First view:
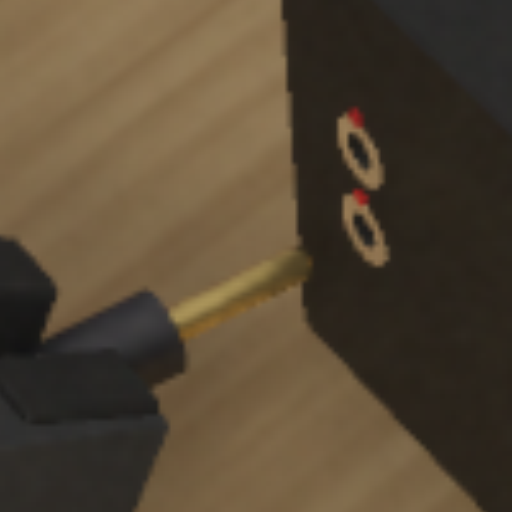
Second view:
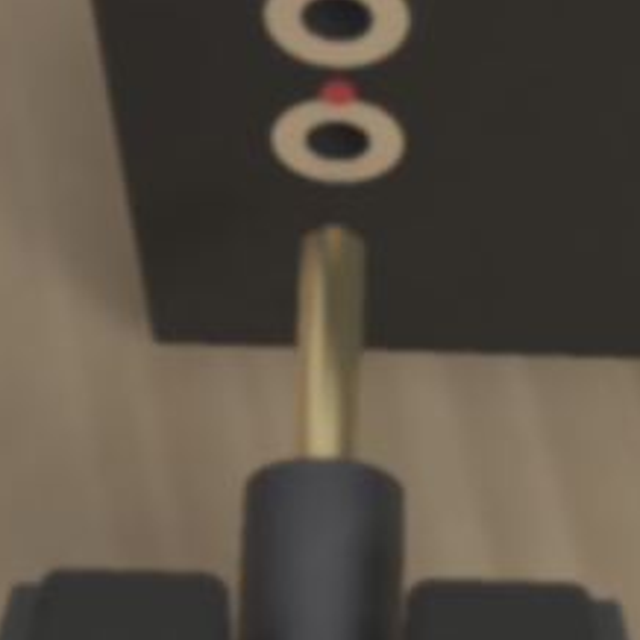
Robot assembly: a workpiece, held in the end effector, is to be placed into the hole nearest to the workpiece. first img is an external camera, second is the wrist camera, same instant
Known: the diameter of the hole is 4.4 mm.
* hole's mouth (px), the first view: (364, 230)
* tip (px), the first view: (305, 259)
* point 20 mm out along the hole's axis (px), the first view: (206, 309)
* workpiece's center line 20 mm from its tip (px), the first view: (146, 339)
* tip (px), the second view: (333, 239)
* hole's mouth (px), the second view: (337, 141)
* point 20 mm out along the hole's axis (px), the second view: (328, 412)
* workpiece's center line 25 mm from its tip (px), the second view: (320, 601)
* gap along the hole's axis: 0.008 m
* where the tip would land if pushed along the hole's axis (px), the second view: (337, 141)
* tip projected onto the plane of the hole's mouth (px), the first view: (363, 230)

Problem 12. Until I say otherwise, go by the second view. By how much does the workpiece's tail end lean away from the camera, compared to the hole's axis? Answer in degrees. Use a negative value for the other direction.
0
